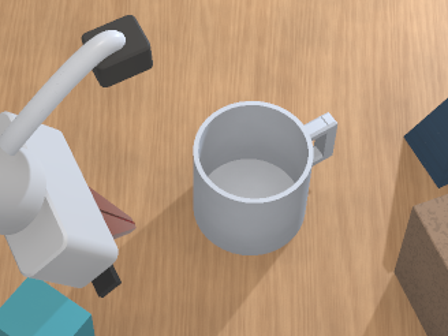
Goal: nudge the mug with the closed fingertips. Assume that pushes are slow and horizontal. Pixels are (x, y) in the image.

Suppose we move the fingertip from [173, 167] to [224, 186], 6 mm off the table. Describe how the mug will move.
It slides along with almost no turn.
